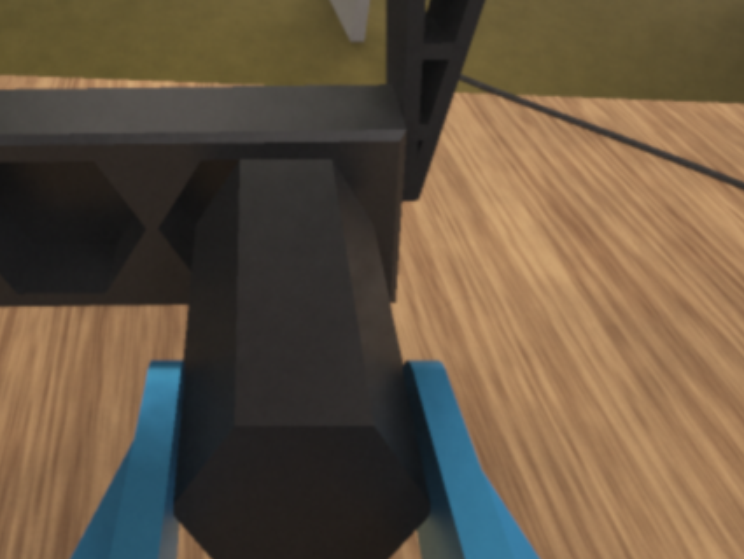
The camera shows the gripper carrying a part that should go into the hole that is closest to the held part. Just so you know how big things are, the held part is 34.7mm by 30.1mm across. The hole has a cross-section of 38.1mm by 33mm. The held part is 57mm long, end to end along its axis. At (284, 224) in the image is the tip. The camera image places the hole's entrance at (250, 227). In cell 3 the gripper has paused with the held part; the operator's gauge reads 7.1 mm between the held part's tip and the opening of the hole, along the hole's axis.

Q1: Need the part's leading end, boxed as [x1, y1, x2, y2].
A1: [201, 159, 368, 286]
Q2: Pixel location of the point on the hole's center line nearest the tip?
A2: (250, 251)
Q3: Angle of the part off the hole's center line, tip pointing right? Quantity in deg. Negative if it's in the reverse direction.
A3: 0
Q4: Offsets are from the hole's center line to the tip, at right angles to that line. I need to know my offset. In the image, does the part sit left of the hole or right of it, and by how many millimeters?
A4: Right of it, 6.9 mm
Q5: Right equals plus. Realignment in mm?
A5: -6.9 mm
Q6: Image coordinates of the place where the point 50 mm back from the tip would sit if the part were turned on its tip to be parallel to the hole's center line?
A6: (298, 461)
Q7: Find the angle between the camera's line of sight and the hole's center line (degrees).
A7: 39°
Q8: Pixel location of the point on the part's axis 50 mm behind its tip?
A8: (298, 461)
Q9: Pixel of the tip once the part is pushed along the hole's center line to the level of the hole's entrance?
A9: (283, 202)
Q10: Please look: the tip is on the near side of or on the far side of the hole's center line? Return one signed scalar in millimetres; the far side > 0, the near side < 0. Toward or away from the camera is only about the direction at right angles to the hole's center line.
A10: -6.1
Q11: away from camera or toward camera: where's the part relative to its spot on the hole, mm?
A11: toward camera, 6.1 mm
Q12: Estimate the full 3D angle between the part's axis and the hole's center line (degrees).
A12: 0°
